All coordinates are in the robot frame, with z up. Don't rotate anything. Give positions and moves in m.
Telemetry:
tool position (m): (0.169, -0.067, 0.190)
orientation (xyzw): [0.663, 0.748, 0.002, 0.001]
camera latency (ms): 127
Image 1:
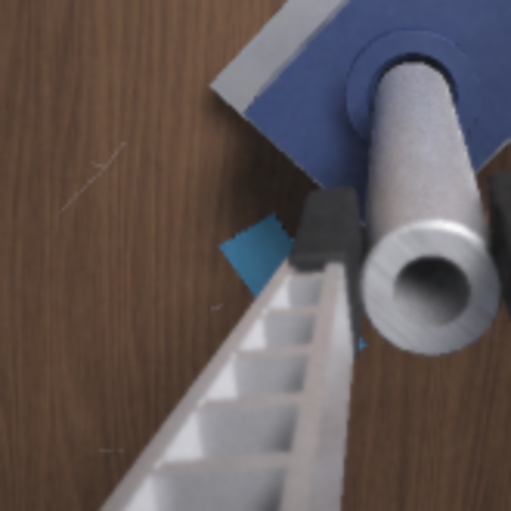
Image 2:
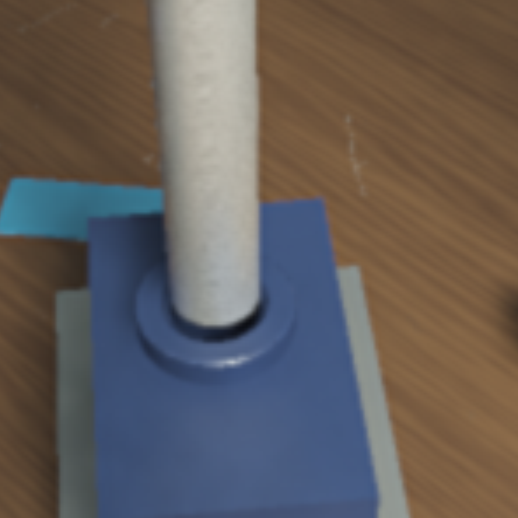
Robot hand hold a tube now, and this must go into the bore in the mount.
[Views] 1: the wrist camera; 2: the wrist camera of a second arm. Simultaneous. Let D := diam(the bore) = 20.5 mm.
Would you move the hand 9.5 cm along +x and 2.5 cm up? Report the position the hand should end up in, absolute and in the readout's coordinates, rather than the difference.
(0.264, -0.067, 0.215)

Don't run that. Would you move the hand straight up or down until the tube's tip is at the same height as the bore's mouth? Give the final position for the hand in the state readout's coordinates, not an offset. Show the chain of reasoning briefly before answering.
Now at (0.169, -0.067, 0.190)
Move by (0.000, 0.000, -0.003)
x: 0.169 + 0.000 = 0.169
y: -0.067 + 0.000 = -0.067
z: 0.190 - 0.003 = 0.187
=> (0.169, -0.067, 0.187)
